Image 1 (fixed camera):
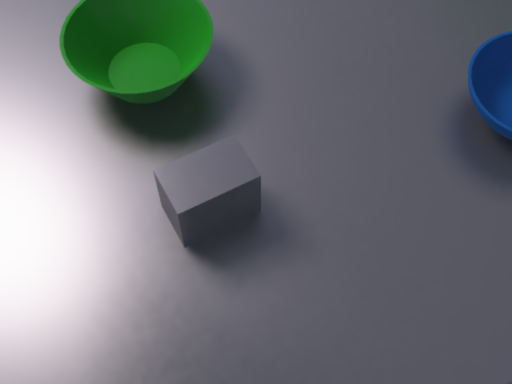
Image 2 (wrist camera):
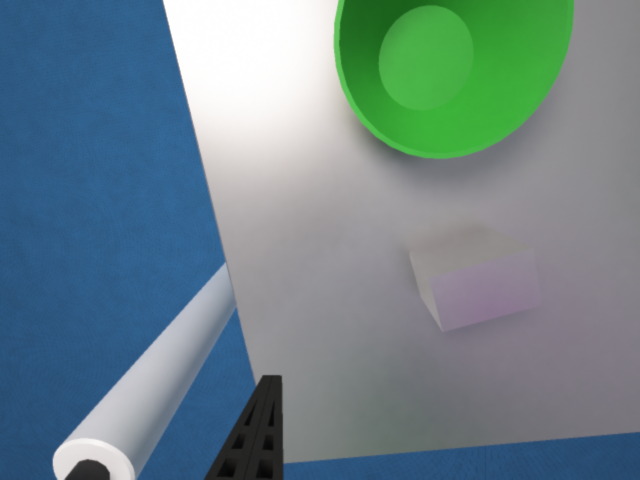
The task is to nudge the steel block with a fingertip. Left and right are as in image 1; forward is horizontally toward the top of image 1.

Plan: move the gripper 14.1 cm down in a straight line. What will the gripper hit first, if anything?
Nothing
